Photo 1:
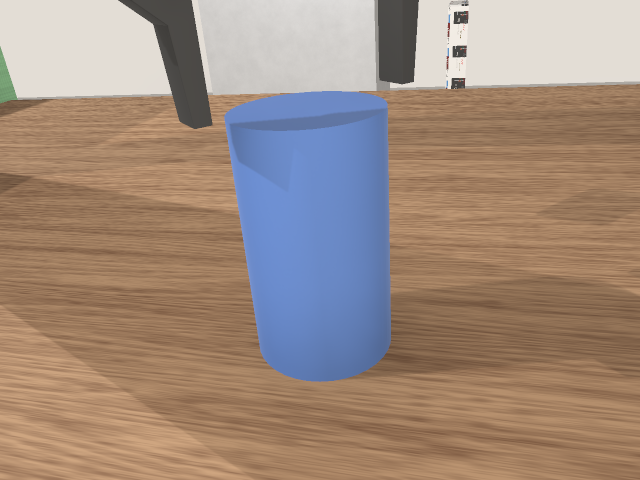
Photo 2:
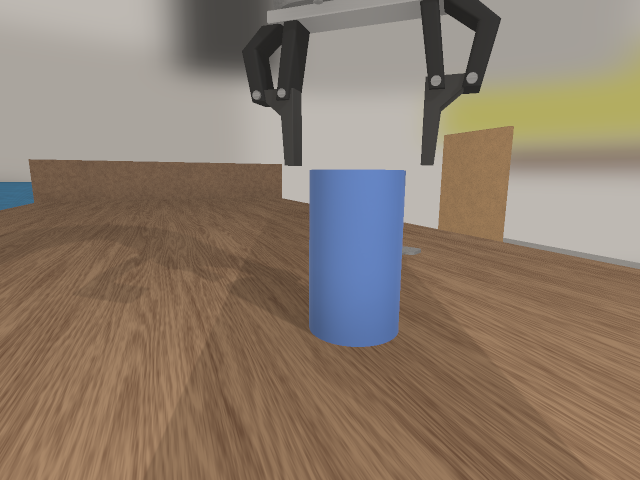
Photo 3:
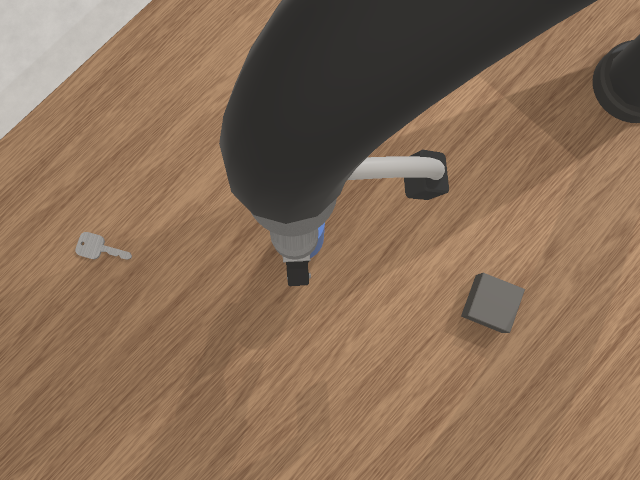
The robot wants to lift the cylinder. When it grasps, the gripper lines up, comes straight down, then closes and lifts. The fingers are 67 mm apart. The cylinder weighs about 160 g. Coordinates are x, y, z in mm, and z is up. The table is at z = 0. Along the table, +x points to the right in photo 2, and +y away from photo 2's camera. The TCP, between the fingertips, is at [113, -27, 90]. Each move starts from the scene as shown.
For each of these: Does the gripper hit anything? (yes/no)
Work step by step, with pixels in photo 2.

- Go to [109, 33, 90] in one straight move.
Path of the gripper's tip: [356, 165] to [342, 167]
Height above the table: 90 mm to 90 mm
Nothing is in the way.
Answer: no

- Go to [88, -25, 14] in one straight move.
Path of the gripper's tip: [356, 165] to [308, 301]
Height above the table: 90 mm to 14 mm
After 27 mm, a finger hits the cylinder at [404, 187].
Answer: yes

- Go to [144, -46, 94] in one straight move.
Path of the gripper's tip: [356, 165] to [425, 157]
Height above the table: 90 mm to 94 mm
Nothing is in the way.
Answer: no

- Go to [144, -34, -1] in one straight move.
Path of the gripper's tip: [356, 165] to [410, 333]
Height above the table: 90 mm to -1 mm
After 27 mm, a finger hits the cylinder at [311, 211].
Answer: yes

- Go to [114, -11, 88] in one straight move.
Path of the gripper's tip: [356, 165] to [355, 169]
Height above the table: 90 mm to 88 mm
Nothing is in the way.
Answer: no
